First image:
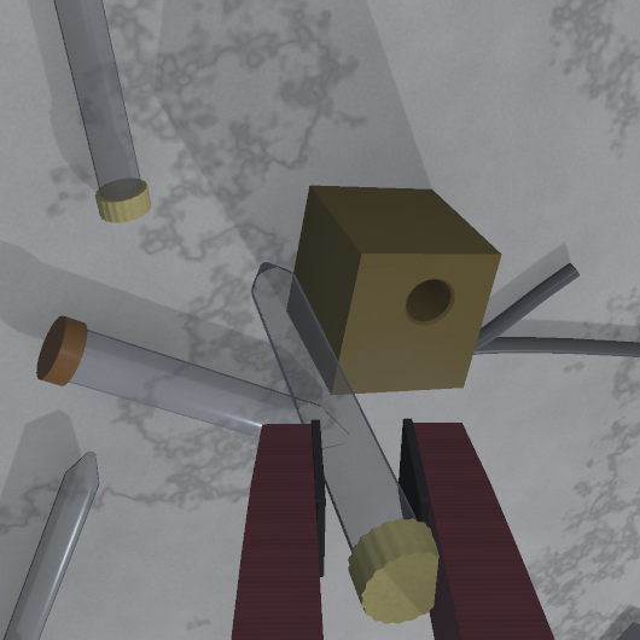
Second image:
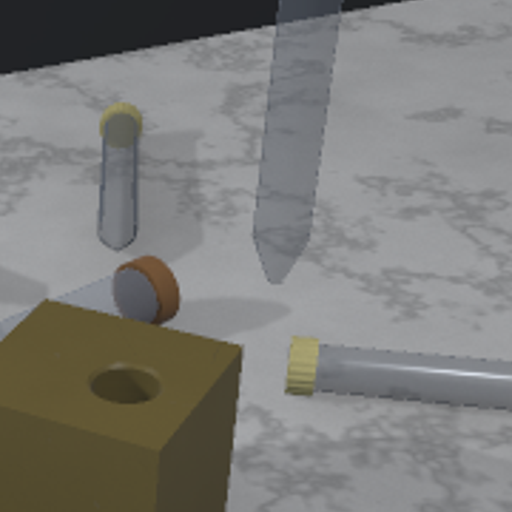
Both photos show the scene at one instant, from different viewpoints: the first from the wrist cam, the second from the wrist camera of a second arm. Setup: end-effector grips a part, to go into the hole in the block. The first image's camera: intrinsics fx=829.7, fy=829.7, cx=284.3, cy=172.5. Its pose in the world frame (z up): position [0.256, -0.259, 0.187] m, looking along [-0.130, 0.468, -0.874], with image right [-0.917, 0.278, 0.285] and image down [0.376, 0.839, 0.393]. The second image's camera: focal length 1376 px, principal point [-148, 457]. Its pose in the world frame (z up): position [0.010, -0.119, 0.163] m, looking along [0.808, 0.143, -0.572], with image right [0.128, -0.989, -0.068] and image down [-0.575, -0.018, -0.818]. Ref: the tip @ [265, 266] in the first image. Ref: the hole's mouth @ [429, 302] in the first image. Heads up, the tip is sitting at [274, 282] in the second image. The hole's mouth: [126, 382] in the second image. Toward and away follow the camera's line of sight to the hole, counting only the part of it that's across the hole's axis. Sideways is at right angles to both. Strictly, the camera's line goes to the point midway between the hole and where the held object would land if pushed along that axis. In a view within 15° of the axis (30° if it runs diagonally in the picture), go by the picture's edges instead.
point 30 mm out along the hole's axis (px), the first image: [493, 379]
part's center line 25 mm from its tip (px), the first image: [294, 333]
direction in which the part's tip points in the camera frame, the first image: [-0.24, -0.40, 0.88]
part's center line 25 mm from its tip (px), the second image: [291, 152]
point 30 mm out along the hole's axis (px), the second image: [134, 220]
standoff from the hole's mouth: 1 mm
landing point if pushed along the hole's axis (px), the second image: [274, 287]
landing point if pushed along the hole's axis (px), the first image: [264, 264]
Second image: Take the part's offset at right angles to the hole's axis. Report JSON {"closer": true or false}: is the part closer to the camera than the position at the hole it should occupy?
{"closer": false}
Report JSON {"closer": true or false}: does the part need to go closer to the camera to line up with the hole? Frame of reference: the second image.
{"closer": true}
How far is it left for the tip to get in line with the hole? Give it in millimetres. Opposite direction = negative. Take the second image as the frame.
24
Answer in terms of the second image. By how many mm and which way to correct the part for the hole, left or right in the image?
24 mm left
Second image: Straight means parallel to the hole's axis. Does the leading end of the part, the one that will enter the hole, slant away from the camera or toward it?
toward
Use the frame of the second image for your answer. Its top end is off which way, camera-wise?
Away from the camera.
